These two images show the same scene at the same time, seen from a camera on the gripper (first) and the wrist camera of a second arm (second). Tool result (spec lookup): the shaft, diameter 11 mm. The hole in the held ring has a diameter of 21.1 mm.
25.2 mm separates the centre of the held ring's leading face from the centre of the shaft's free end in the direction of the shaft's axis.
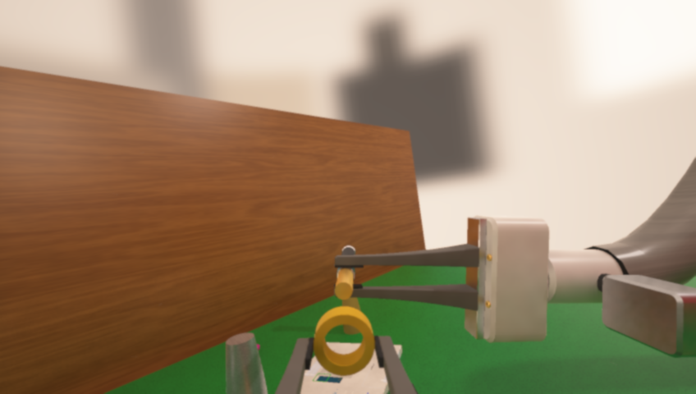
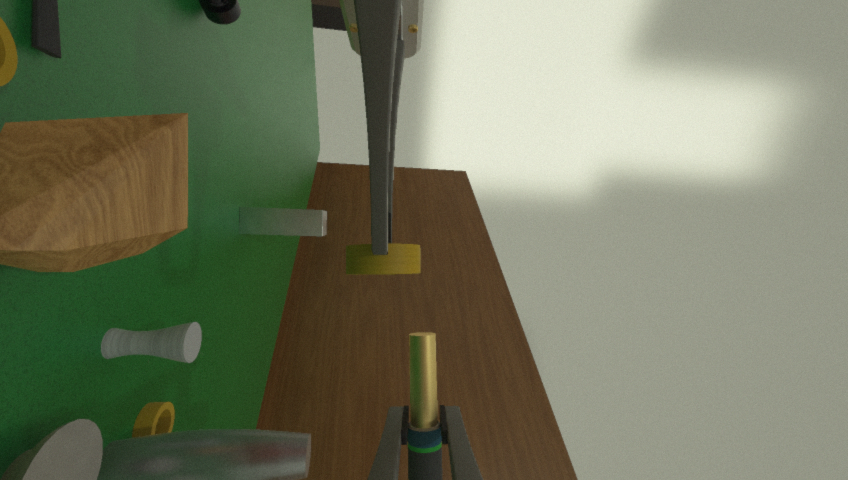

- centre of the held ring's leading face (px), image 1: [343, 334]
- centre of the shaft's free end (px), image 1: [343, 290]
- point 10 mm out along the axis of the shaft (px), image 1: [342, 296]
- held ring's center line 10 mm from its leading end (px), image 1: [344, 343]
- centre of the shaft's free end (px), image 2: [422, 334]
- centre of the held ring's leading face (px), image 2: [383, 273]
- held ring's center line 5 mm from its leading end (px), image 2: [383, 261]
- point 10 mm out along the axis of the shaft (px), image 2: [421, 309]
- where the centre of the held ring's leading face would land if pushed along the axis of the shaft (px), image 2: [384, 335]
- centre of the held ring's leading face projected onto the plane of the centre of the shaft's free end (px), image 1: [345, 315]
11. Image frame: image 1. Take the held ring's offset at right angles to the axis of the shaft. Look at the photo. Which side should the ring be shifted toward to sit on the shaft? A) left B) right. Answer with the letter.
A
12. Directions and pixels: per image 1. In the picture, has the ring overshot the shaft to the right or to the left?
It has overshot to the right.
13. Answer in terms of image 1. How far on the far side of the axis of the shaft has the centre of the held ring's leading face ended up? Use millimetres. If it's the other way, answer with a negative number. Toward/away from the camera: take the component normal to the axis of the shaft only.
15
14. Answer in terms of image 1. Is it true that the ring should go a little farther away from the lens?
No
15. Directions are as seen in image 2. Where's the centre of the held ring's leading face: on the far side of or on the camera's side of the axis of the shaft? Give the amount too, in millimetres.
camera's side, 1 mm
